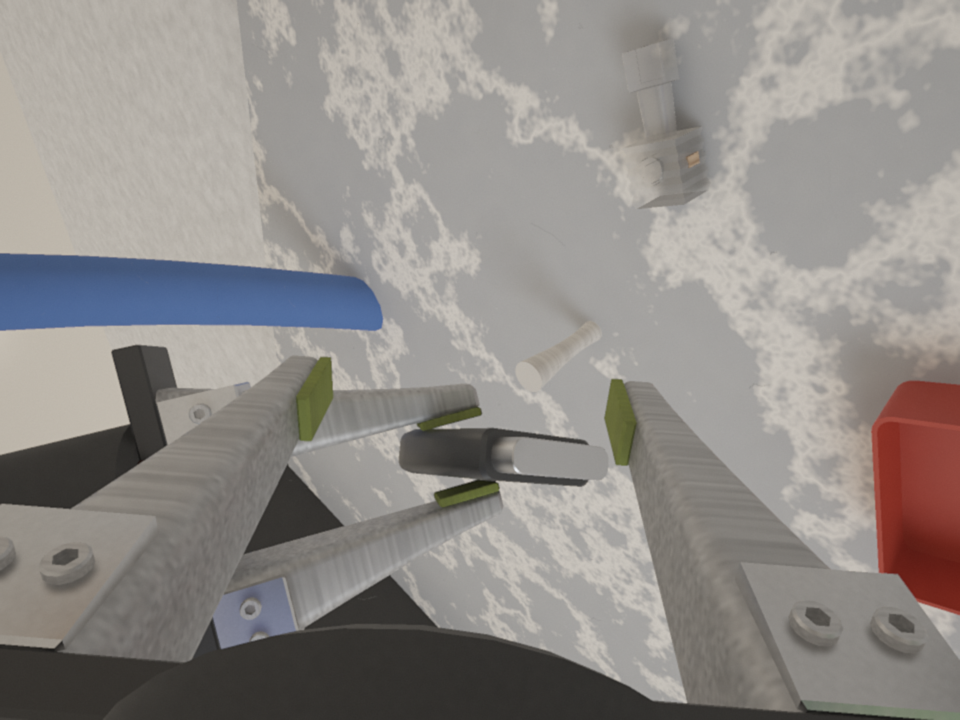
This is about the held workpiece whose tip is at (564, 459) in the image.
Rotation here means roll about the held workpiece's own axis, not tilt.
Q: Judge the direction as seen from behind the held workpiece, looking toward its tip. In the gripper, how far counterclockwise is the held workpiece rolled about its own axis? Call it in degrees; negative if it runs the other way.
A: 21.9
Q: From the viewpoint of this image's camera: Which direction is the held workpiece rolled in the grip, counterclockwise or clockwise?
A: clockwise
